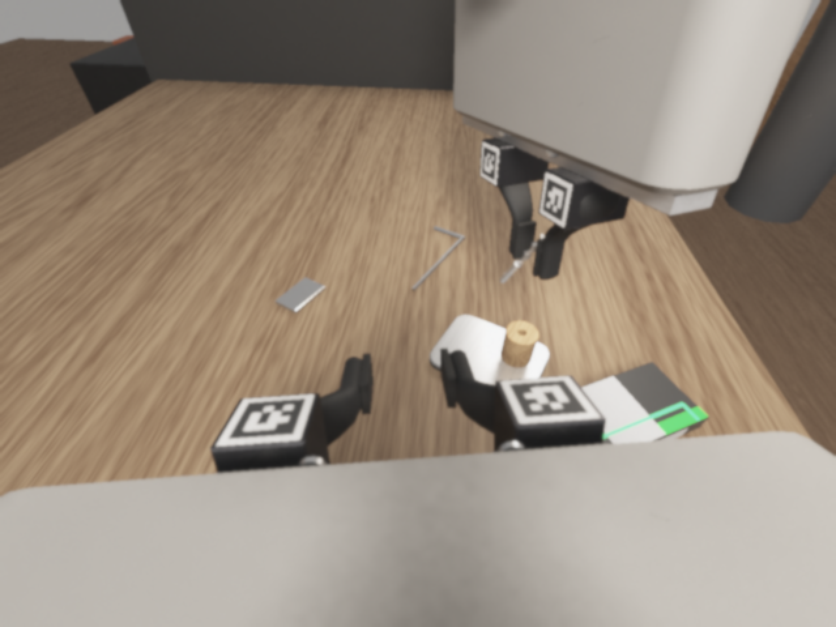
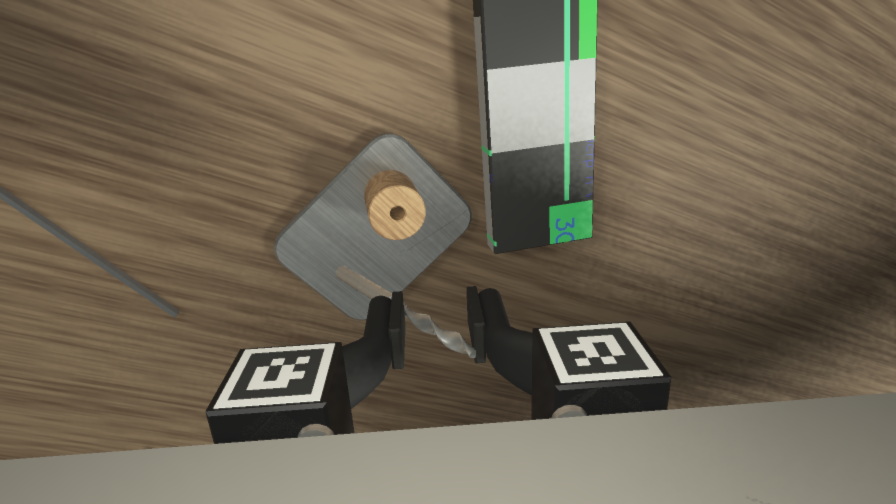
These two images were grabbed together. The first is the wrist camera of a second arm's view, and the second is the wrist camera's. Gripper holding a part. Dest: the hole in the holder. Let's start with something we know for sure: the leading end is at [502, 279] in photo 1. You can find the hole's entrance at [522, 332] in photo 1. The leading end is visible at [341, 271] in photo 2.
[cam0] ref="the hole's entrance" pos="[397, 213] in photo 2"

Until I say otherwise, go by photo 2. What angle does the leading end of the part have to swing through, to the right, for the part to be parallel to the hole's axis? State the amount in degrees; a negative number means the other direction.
30
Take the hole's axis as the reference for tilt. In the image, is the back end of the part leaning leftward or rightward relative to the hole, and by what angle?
Rightward, 30°
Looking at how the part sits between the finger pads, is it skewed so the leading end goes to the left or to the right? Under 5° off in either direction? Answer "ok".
Left
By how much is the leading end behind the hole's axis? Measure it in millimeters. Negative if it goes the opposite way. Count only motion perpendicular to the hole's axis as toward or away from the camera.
4.5
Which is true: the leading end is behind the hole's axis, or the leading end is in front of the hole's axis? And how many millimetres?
Behind, 4.5 mm
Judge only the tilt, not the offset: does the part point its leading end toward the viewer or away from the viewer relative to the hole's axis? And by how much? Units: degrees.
Toward, 7°
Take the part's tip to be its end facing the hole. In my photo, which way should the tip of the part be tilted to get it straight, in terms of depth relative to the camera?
Away from the camera
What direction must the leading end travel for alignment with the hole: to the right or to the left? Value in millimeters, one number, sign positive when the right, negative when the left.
19.8
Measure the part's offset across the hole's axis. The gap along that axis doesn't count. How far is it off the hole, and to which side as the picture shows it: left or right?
19.8 mm to the left
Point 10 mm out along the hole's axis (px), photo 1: [525, 319]
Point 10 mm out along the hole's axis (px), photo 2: [401, 224]
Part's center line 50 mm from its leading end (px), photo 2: [470, 350]
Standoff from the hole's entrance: 24.4 mm
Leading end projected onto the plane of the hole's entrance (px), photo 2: [338, 239]
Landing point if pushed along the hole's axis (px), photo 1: [495, 312]
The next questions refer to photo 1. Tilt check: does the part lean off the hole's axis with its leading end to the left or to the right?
Left
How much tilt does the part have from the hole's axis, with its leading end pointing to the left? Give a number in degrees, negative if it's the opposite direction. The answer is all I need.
16
